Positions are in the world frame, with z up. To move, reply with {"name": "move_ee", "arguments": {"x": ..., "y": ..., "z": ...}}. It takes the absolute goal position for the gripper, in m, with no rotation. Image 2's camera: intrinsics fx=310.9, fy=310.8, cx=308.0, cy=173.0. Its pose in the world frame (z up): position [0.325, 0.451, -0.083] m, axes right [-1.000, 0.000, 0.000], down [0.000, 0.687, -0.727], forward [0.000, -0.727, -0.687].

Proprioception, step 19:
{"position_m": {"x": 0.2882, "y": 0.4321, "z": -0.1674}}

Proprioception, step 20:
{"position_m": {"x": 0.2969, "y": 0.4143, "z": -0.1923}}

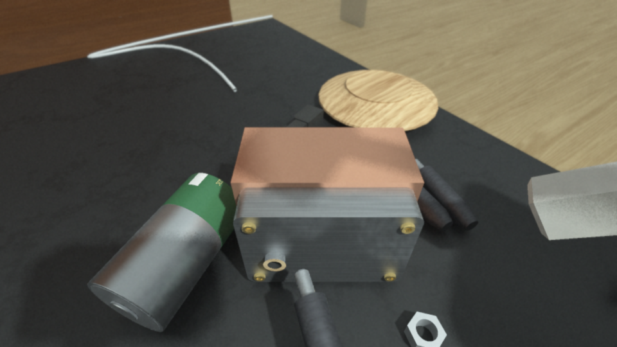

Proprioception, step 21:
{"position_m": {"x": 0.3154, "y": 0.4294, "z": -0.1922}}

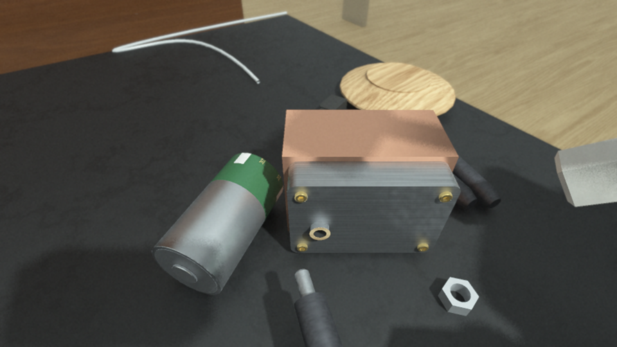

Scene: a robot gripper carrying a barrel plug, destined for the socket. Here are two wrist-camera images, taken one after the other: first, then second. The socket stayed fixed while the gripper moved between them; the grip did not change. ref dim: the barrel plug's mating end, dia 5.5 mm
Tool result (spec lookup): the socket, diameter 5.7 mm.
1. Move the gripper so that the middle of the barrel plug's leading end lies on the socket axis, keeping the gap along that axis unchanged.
{"name": "move_ee", "arguments": {"x": 0.3076, "y": 0.4294, "z": -0.1979}}
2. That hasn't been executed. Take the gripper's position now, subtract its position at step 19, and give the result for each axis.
{"x": 0.0272, "y": -0.0027, "z": -0.0248}
